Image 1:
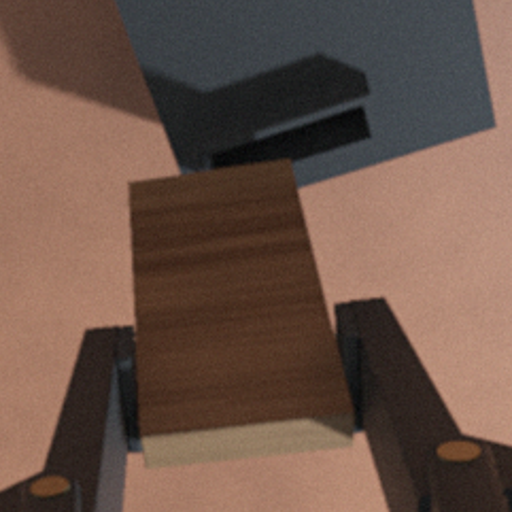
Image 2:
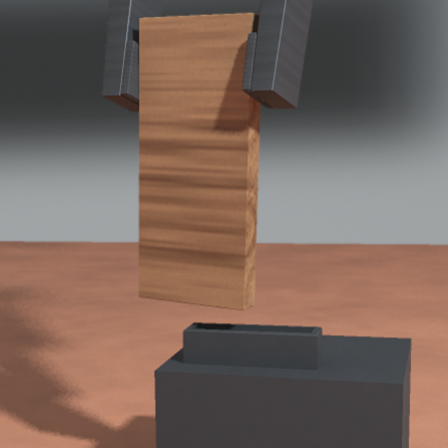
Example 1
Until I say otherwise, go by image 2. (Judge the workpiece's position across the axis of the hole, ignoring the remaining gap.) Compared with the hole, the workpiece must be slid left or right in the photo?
Right
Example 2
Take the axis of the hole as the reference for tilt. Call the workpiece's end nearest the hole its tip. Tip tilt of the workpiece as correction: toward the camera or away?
As correction, the tip should be tilted 3° toward the camera.
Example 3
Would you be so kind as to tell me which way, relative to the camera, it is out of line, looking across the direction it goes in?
Away from the camera
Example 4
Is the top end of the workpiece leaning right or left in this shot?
Right.
